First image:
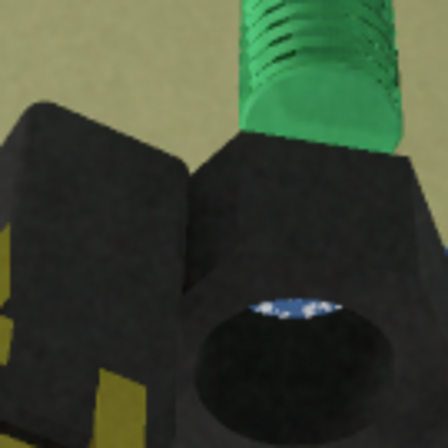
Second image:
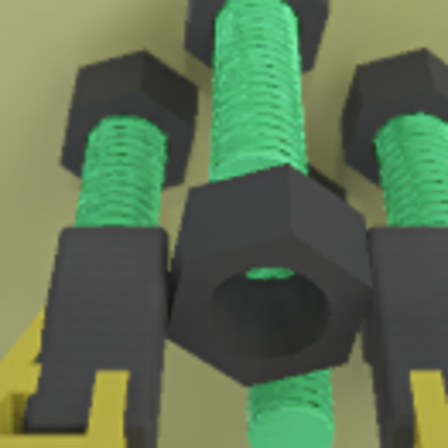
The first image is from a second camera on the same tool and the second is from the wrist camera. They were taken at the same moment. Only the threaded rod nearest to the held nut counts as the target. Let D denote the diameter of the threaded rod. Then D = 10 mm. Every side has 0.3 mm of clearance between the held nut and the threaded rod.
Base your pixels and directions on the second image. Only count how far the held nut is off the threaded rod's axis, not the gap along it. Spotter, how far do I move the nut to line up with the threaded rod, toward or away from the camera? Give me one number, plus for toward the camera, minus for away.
-2 mm
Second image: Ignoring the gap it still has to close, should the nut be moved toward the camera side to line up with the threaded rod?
No
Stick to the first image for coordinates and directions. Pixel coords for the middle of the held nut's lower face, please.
(294, 247)
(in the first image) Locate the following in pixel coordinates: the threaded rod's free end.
(320, 131)
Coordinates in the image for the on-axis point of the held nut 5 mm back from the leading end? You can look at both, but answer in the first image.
(295, 320)
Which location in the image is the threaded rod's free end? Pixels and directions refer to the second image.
(257, 192)
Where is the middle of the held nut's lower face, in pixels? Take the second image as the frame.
(266, 236)
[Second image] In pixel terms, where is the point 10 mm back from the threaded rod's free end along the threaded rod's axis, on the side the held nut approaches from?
(258, 273)
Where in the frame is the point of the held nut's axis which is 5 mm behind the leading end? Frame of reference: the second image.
(267, 280)
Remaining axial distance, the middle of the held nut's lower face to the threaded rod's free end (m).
0.008 m
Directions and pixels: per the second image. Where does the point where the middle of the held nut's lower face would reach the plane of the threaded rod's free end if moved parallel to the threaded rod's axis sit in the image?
(265, 177)
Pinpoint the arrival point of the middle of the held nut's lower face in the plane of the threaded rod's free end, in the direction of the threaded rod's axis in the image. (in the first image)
(293, 148)
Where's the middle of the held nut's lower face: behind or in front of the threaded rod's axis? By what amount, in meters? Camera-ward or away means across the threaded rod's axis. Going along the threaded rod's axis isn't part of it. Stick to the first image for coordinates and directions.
behind, 0.001 m
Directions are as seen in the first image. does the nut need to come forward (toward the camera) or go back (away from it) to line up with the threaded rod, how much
forward, 1 mm
